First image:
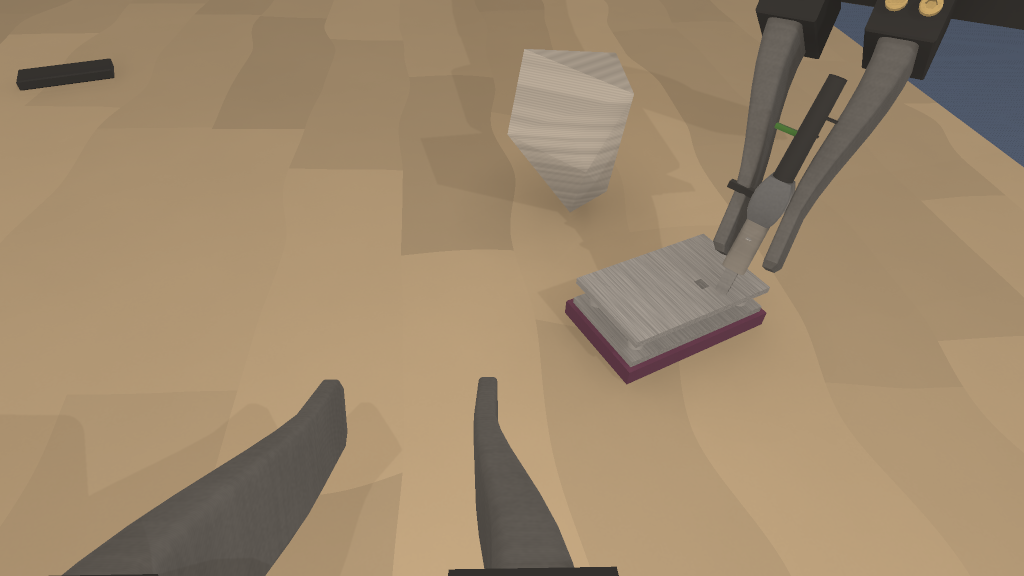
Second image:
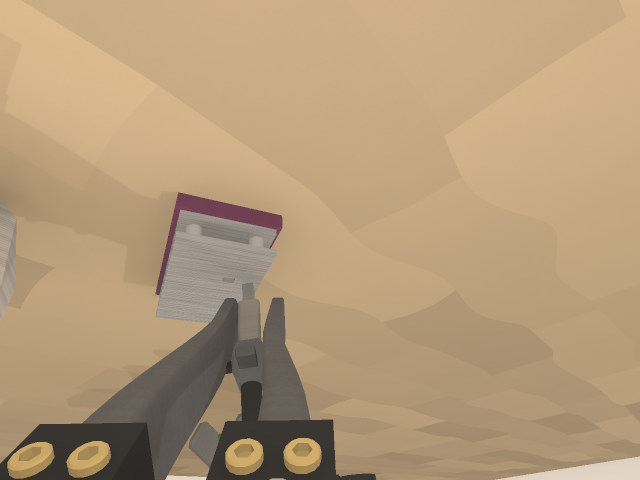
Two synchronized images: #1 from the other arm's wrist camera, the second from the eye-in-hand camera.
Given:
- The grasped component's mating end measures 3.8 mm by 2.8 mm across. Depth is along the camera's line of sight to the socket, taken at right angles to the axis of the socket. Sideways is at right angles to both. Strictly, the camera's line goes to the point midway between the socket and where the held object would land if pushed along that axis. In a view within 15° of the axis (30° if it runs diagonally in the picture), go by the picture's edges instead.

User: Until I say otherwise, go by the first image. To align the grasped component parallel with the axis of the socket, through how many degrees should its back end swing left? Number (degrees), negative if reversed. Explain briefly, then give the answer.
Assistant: Tip at (721, 290)
50 mm back along its center line: (801, 144)
If it were straight, that would be at (772, 150)
The difference has a component of 26.4 px right
At about 3.97 px/mm, that's 26.4 / 3.97 = 6.6 mm
Its back end leans asin(6.6 / 50) = 8° that way, so its tip points left
So: +8
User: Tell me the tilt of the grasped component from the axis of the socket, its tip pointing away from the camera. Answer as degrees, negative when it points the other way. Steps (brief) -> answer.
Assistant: If it were straight, the grasped component would be seen about 51° from end-on
It's seen about 64° from end-on
Its back end leans 64 - 51 = 13° away from the camera, so its tip points towards the camera
So: -13
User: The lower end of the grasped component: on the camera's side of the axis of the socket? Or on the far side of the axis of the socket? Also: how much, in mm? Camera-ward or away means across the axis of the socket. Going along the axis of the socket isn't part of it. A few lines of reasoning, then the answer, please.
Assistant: The first image: tip at (721, 290), socket at (701, 283)
The second image: tip at (248, 285), socket at (228, 280)
Let g be the gap along the axis, d the offset away from the first image's camera, and s the offset to the right in the first image
s ≈ 6.4 mm
In the first image it looks -0.2 mm out along the axis: 0.78 g + 0.63 d - 0.01 s = -0.2
In the second image it looks 1.6 mm out along the axis: 0.85 g - 0.48 d - 0.22 s = 1.6
Solving: g = 2.0 mm, d = -2.7 mm
So: 2.7 mm to the camera's side
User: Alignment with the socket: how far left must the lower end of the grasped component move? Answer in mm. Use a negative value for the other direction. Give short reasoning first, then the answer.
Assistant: Tip at (721, 290), socket at (701, 283)
Gap along the axis ≈ 2.0 mm
Pushed straight in, it lands at (719, 295)
Its miss has a component of 20.9 px right
Scale that way ≈ 3.25 px/mm
Offset = 20.9 / 3.25 = 6.4 mm
So: +6.4
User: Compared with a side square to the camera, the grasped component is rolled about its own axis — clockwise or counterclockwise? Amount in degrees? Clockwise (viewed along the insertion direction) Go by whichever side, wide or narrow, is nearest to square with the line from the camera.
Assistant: Unclear from this view: probably between 28° clockwise and 5° counterclockwise. A closer look or another angle would help.
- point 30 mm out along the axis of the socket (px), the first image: (727, 207)
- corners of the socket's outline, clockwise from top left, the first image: (693, 281), (700, 278), (709, 286), (702, 289)
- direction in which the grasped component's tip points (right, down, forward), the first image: [-0.25, 0.80, 0.54]
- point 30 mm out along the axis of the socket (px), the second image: (222, 363)
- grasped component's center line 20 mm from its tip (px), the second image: (249, 330)
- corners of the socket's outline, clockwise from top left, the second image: (223, 276), (235, 278), (233, 283), (221, 281)
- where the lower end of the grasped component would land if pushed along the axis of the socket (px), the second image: (248, 280)
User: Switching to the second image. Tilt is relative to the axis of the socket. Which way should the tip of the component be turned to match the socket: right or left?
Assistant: Right
